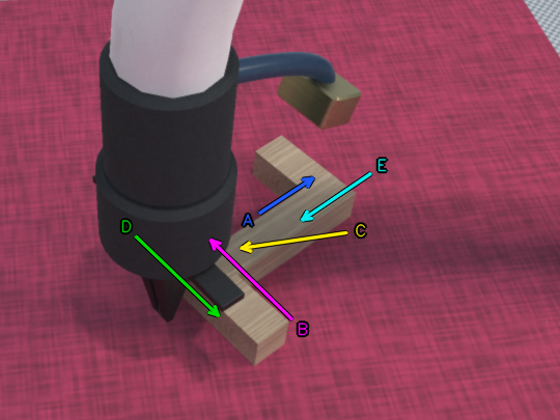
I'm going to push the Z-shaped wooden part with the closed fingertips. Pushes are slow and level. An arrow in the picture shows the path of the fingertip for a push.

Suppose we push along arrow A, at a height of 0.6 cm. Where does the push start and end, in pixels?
From [260, 212] to [312, 178]

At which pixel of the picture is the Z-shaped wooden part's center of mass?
[269, 241]

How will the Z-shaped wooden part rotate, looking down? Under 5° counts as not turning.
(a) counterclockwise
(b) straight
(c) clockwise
c
